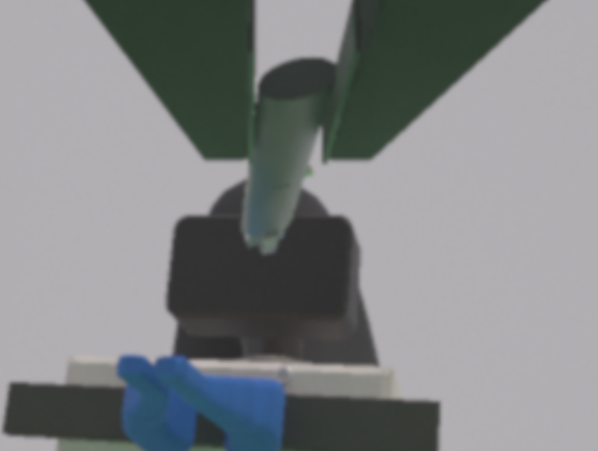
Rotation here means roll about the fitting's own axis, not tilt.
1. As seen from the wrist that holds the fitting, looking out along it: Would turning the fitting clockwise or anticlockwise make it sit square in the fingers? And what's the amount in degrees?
16° clockwise
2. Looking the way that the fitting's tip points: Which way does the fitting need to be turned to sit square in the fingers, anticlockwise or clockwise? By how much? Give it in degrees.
16° clockwise
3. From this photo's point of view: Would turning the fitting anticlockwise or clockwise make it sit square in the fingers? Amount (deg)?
16° clockwise
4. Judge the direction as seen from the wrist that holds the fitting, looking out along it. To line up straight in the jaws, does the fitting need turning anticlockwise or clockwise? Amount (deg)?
16° clockwise
